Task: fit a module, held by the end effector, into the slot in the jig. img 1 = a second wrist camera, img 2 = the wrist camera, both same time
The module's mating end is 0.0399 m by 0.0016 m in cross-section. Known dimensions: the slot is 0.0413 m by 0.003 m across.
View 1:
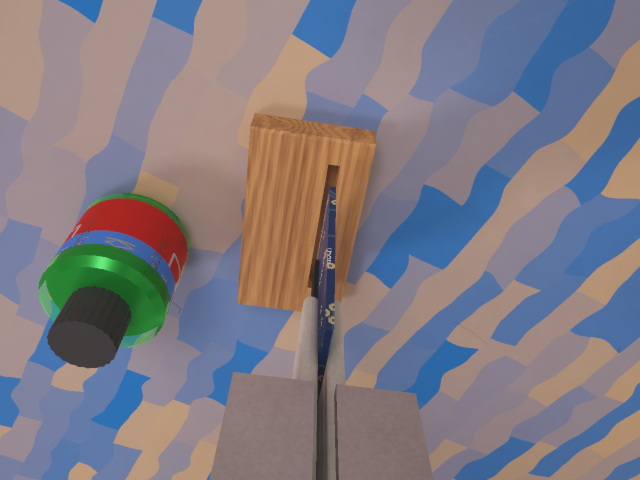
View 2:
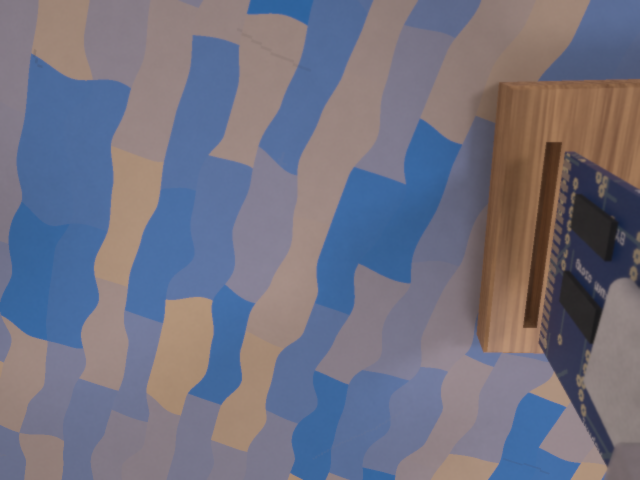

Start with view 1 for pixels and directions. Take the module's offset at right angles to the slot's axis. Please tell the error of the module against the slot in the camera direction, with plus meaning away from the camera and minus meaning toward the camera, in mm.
+0.7 mm

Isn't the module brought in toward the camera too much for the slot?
No
